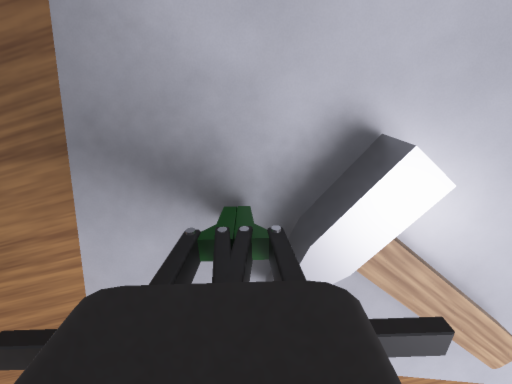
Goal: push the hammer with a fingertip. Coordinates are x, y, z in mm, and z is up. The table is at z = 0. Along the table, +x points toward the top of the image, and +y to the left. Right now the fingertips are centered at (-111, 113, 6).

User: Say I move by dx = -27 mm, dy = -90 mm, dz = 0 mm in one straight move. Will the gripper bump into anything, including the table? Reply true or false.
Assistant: true
